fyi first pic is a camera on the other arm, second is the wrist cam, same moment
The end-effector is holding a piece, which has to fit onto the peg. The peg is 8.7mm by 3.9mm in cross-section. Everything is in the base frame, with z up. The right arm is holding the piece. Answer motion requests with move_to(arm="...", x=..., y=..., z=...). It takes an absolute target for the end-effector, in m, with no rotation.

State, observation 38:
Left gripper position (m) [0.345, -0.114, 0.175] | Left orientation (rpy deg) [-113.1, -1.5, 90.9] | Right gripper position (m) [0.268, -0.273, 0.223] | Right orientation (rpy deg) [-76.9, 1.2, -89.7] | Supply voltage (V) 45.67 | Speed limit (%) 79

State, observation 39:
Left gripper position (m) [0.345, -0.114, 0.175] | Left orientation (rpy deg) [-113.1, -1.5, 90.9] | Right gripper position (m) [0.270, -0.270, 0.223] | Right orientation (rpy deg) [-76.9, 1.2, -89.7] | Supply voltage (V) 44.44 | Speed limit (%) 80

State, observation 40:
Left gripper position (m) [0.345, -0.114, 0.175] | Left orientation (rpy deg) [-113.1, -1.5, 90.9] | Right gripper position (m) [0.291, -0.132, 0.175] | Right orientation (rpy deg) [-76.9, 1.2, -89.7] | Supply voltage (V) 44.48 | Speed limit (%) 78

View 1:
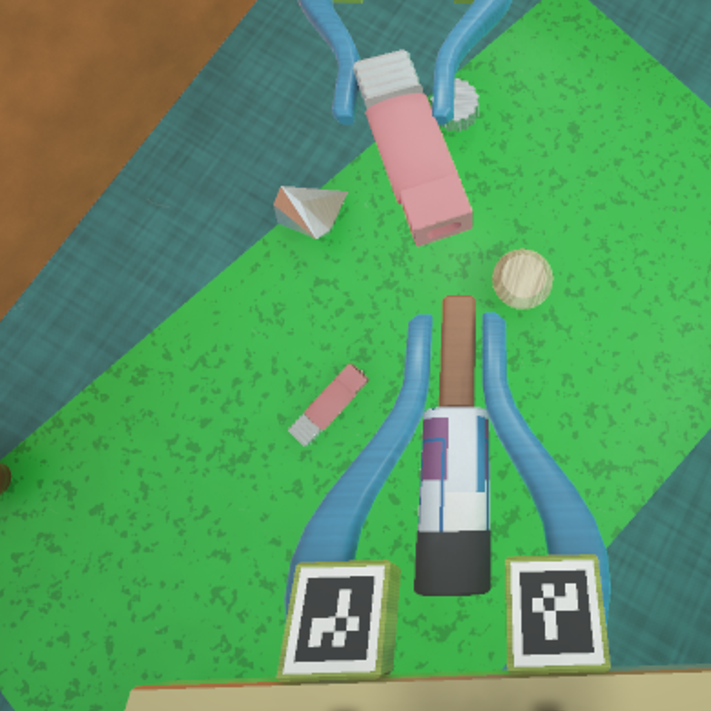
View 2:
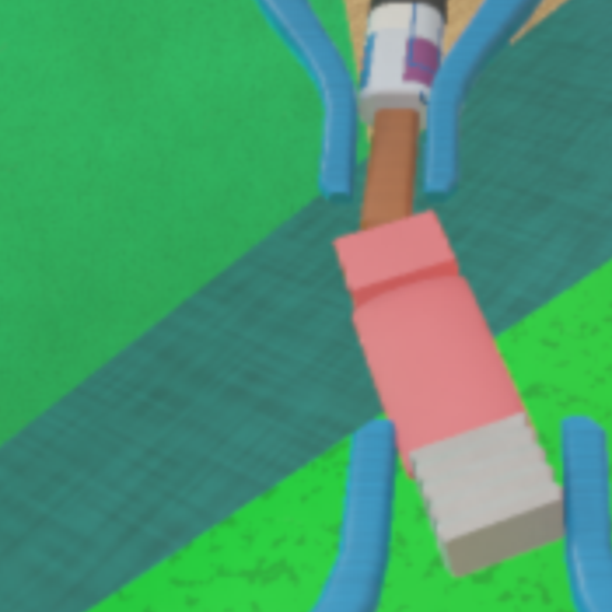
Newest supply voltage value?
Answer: 44.48 V
